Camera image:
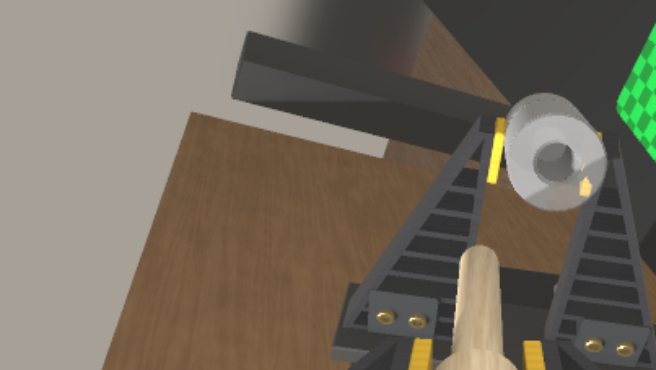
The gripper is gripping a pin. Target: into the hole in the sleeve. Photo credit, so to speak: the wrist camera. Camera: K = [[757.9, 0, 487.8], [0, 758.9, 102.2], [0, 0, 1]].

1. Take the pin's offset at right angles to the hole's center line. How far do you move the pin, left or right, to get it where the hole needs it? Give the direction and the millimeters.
16.1 mm right
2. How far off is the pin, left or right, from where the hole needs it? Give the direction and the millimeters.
16.1 mm left
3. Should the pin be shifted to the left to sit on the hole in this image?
No
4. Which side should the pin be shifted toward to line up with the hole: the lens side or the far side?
the lens side
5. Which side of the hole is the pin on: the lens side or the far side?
the far side
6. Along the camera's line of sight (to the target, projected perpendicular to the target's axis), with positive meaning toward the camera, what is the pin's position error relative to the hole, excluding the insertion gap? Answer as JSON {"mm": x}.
{"mm": -12.1}
